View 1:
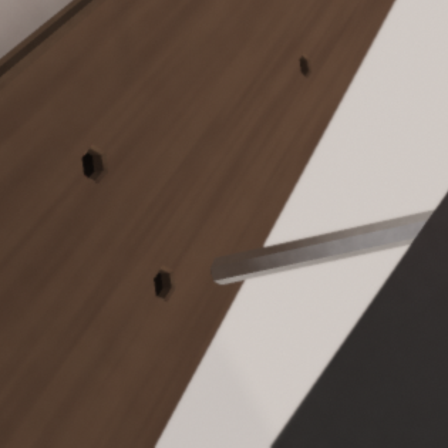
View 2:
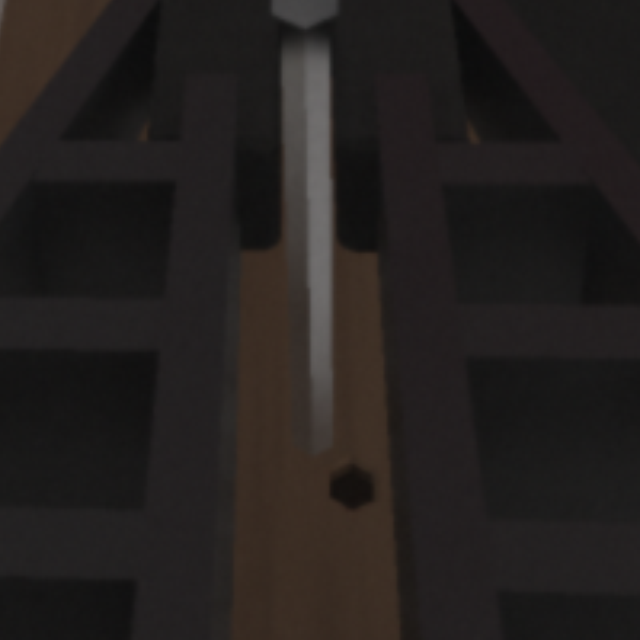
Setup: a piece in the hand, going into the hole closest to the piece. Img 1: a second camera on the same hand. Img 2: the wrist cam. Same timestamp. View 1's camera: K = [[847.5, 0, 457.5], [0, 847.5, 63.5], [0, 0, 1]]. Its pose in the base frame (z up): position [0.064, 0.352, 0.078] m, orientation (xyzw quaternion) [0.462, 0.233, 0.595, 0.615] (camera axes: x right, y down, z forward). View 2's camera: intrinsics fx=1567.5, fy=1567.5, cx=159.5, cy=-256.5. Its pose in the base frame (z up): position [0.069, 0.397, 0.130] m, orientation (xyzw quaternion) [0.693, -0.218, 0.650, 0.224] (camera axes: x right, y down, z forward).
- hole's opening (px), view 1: (165, 283)
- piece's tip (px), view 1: (216, 271)
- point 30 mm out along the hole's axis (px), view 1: (390, 268)
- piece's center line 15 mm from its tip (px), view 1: (335, 245)
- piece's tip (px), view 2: (312, 437)
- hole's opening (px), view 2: (352, 483)
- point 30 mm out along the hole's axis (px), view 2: (382, 232)
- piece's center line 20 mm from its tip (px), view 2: (308, 228)
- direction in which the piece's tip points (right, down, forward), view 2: [0.06, 0.87, 0.49]
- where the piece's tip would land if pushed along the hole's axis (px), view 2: (305, 512)
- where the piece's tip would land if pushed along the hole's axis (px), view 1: (143, 276)
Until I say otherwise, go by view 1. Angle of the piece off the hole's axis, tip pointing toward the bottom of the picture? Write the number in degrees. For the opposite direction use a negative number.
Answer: 7
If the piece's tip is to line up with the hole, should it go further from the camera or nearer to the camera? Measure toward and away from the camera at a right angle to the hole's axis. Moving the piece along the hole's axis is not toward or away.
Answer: further
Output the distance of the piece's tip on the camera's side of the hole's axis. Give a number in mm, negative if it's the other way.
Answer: 4.0
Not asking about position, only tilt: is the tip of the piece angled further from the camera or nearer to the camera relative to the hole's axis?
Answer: nearer
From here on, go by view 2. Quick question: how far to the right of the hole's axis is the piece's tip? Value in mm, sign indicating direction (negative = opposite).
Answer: -3.1
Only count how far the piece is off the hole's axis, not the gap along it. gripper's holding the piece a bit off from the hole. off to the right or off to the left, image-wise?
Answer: to the left
